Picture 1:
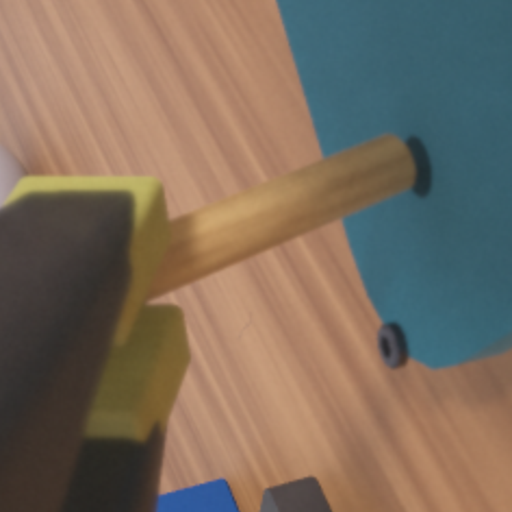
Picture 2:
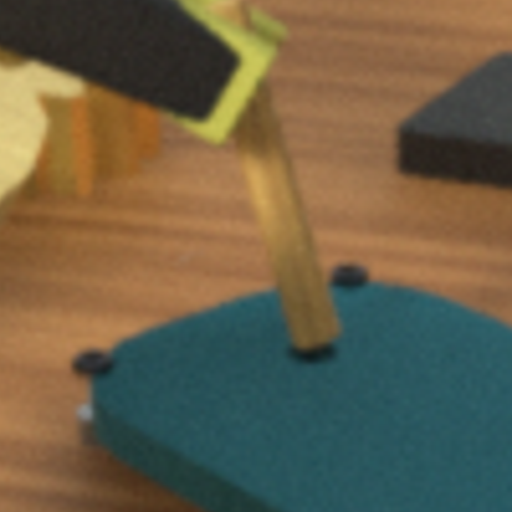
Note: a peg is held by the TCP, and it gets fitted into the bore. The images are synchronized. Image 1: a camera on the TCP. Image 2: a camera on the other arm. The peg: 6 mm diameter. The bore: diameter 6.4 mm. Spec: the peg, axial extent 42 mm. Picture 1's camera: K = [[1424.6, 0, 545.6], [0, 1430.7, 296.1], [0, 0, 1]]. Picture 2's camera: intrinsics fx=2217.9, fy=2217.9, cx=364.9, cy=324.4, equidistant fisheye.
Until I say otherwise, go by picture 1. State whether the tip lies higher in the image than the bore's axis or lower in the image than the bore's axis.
Higher

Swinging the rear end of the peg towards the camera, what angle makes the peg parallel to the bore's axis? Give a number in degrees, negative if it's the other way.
-10

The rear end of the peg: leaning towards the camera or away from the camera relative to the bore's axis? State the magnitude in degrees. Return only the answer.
Towards, 10°

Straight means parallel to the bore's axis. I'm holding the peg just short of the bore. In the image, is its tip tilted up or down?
Up
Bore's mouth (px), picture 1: (417, 166)
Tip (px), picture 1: (395, 162)
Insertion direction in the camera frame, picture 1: [0.85, -0.20, 0.49]
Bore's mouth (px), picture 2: (312, 352)
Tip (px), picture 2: (317, 338)
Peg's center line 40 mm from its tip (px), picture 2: (226, 23)
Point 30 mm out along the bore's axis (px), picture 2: (304, 118)
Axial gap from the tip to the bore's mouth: 2.1 mm
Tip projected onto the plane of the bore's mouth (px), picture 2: (317, 354)
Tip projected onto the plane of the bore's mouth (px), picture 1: (414, 159)

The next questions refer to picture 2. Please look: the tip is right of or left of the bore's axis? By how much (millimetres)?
Right, 0.6 mm

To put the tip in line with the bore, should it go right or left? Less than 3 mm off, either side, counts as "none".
none

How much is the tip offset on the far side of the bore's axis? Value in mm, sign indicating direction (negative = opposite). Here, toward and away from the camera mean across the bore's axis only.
-0.7

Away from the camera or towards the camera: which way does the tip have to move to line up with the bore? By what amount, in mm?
Away, 0.7 mm
